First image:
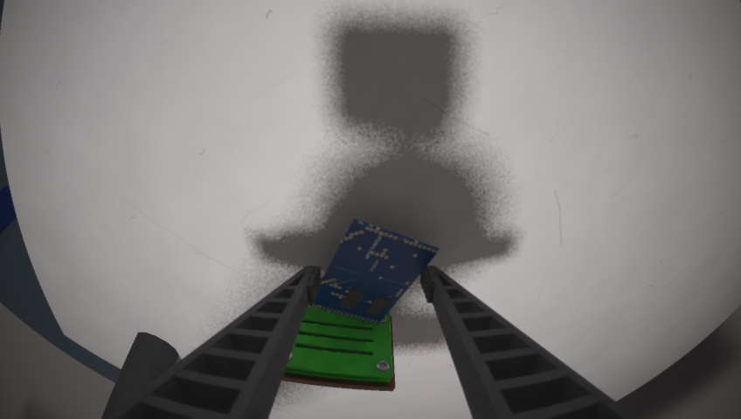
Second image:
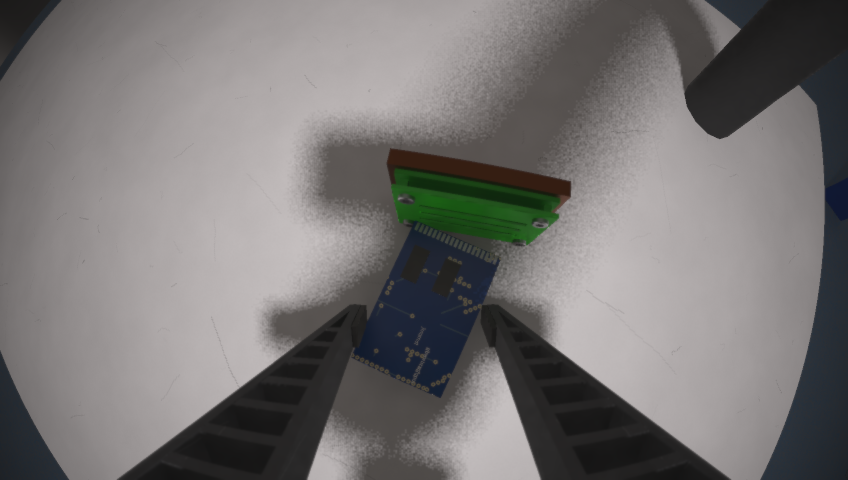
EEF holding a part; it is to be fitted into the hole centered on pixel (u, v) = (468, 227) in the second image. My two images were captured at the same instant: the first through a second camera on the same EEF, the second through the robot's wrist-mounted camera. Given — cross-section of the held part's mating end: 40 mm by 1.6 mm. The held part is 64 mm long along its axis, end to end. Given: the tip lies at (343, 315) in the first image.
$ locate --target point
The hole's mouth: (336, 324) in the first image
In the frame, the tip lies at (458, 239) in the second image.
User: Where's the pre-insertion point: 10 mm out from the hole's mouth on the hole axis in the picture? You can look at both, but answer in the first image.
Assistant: (338, 314)
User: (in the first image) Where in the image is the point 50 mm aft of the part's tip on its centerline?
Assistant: (384, 256)
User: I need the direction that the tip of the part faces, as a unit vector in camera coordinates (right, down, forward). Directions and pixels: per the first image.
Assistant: [-0.41, 0.73, 0.54]
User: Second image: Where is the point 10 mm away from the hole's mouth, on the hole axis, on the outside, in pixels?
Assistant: (464, 250)
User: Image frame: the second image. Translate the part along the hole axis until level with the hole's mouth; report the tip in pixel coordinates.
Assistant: (459, 228)
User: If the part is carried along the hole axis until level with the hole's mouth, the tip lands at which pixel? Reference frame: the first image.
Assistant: (342, 320)
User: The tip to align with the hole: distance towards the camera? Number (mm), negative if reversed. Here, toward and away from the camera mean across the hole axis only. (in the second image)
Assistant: 3.3
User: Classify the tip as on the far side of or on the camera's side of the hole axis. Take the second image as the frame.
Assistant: Far side
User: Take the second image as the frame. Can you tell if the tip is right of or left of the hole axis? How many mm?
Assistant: Left, 3.5 mm
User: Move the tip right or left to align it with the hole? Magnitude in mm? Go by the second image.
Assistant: Right, 3.5 mm
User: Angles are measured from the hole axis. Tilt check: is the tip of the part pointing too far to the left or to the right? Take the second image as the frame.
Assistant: right
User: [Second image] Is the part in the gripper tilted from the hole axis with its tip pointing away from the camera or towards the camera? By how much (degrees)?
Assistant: Away, 1 degree
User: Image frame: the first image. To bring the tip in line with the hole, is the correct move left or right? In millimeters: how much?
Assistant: Left, 2.9 mm
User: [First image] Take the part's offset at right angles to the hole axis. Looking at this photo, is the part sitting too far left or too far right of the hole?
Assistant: It's sitting too far right.
